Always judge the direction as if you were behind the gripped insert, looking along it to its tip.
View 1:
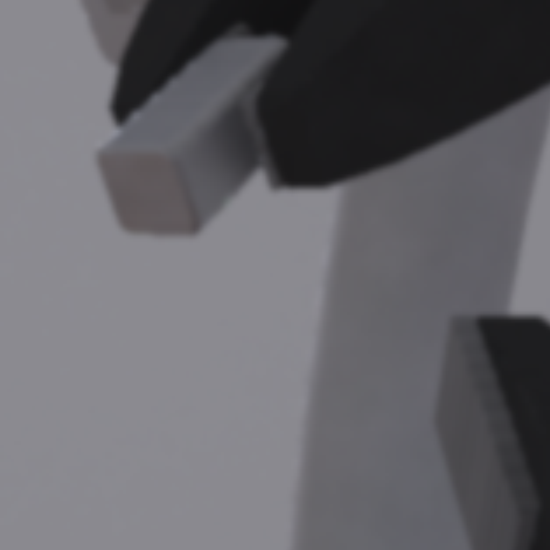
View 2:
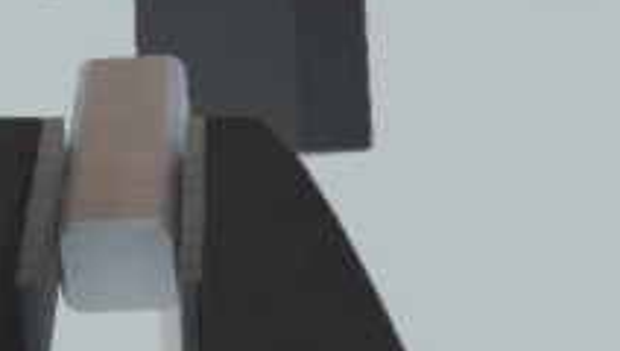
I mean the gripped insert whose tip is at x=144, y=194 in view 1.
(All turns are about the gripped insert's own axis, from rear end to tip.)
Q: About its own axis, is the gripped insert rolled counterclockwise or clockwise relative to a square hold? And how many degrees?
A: 3 degrees counterclockwise
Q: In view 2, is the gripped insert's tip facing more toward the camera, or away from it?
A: away
